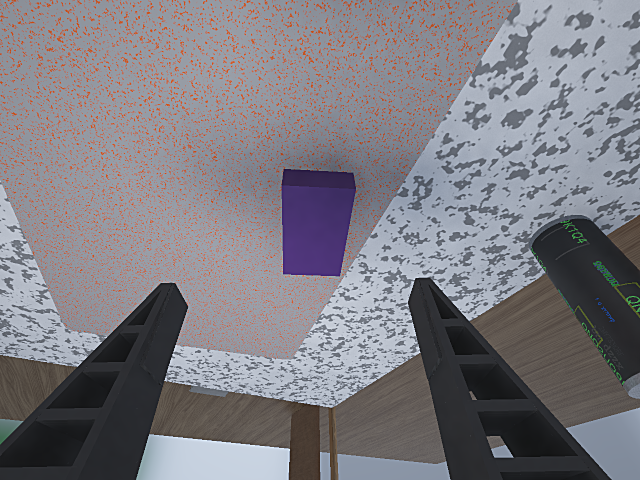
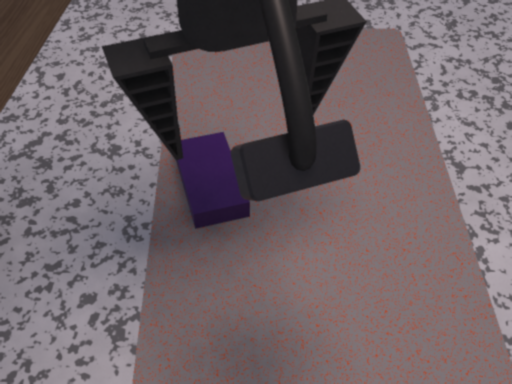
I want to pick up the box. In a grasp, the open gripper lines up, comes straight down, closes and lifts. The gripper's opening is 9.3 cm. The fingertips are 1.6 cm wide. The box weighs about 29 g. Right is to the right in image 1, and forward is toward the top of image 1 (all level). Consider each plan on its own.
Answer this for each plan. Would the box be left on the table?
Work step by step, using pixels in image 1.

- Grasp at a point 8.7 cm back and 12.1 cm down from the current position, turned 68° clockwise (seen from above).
Open fingertips: [283, 198] and [326, 269]
Their height above the table: 1.0 cm
Way in: a finger hits the box at [281, 206].
Answer: Yes

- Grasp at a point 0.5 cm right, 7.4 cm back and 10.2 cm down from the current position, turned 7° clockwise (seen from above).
Open fingertips: [254, 238] and [369, 246]
Their height above the table: 3.0 cm
Way in: clear.
Between the pads: nothing. They close 0.8 cm short of it.
Answer: Yes

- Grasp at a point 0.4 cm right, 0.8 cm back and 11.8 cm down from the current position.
Open fingertips: [243, 161] and [377, 158]
Their height above the table: 1.3 cm
Way in: clear.
Between the pads: nothing. They close 0.7 cm to the side of it.
Answer: Yes

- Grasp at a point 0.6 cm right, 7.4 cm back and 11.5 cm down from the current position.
Open fingertips: [258, 233] and [369, 231]
Their height above the table: 1.7 cm
Way in: clear.
The fingers overlap it by 0.5 cm from their tips.
Width at the pads: 5.4 cm
Once gripped, the pads press on it about 5° from head-on.
Weight: about 29 g
Center of mass: [314, 228], 0.1 cm horizontally from the middle of where it's gripped
The pads can hold that.
Answer: No

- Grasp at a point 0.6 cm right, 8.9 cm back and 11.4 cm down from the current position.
Open fingertips: [260, 246] and [368, 243]
Their height above the table: 1.7 cm
Way in: clear.
The fingers overlap it by 0.4 cm from their tips.
Width at the pads: 5.4 cm
Once gripped, the pads press on it about 5° from head-on.
Weight: about 29 g
Center of mass: [314, 228], 1.4 cm horizontally from the middle of where it's gripped
The pads can hold that.
Answer: No
